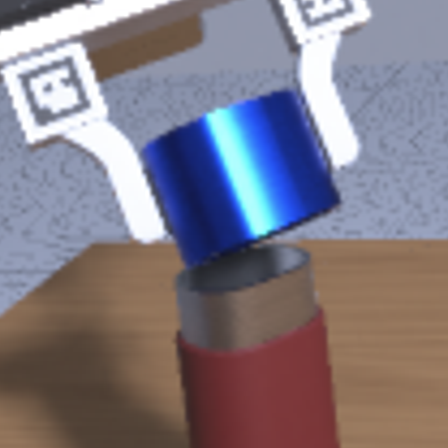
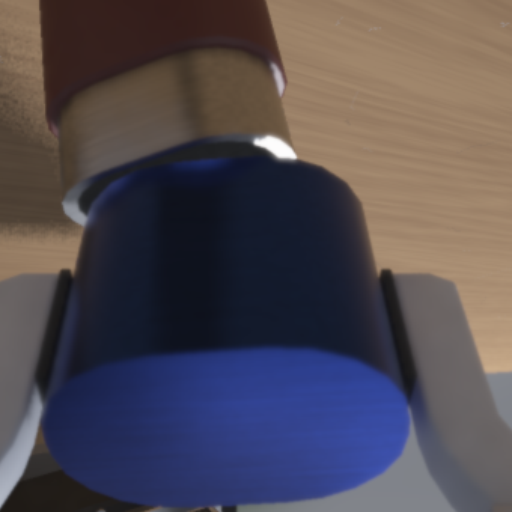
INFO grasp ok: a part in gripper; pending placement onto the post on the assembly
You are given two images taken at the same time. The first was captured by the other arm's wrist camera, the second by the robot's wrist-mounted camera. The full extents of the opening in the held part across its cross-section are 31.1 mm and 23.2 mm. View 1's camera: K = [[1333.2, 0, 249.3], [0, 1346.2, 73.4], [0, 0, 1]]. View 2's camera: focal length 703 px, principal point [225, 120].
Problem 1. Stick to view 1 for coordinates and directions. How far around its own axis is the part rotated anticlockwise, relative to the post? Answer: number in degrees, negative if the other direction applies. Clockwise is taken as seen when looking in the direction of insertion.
-17
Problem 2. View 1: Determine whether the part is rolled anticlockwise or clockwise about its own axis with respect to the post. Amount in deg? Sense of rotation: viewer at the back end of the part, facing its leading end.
17° clockwise
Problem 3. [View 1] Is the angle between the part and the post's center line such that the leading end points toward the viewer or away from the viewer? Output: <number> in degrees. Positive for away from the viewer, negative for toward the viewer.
-21
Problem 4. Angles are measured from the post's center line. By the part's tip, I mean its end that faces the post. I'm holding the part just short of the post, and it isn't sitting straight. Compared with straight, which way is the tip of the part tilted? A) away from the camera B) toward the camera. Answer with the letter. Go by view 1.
B
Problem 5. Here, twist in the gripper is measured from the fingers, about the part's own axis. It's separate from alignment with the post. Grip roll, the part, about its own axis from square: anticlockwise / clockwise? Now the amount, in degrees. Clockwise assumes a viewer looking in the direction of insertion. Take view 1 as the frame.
6° anticlockwise
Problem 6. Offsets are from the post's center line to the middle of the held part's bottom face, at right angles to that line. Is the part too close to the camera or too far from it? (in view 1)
Too close
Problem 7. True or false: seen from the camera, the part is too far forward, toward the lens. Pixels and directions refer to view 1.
True
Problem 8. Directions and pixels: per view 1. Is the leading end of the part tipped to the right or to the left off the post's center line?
right
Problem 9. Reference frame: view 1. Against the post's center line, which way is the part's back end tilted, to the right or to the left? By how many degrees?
15° left
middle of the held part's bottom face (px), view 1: [264, 237]
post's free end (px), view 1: [243, 267]
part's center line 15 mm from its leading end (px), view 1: [237, 170]
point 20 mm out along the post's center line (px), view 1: [231, 175]
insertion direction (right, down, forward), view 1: [0.12, 0.97, 0.19]
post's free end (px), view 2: [181, 189]
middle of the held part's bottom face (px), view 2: [225, 241]
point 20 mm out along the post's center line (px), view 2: [207, 348]
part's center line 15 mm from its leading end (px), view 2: [225, 340]
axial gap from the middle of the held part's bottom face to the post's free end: 6.6 mm
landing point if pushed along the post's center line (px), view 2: [217, 194]
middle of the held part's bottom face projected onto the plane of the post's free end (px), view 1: [268, 267]
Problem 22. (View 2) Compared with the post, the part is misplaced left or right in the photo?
Right
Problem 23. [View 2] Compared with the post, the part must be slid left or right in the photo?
Left
